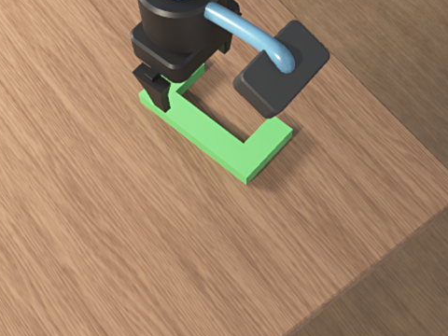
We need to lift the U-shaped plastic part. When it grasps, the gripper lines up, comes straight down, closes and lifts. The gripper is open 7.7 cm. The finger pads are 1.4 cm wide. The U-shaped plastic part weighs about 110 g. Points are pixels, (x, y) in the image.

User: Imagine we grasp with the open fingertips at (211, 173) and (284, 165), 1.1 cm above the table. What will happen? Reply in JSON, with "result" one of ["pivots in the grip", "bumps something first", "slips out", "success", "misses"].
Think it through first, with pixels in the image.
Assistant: Way in: clear.
The fingers overlap it by 0.6 cm from their tips.
They meet a corner or a slope.
That's too steep for friction to hold.
Answer: {"result": "slips out"}
